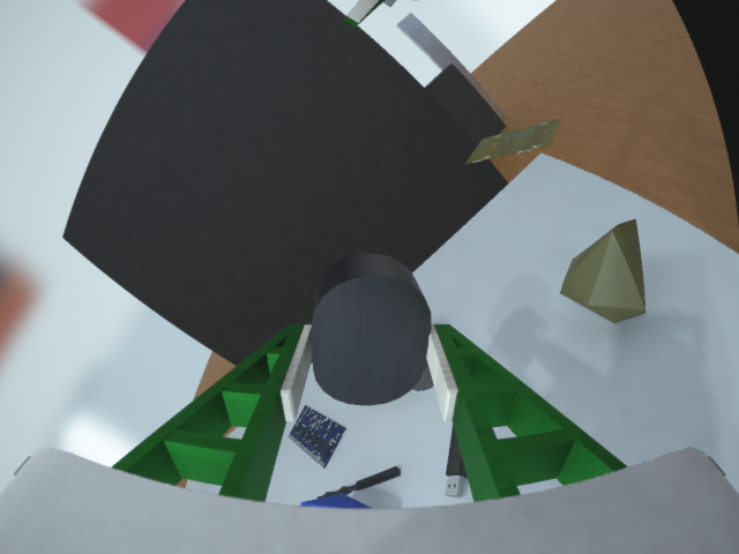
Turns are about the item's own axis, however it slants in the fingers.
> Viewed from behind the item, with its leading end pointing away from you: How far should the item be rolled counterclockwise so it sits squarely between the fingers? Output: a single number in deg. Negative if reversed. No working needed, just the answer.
3

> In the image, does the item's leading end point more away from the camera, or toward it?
away
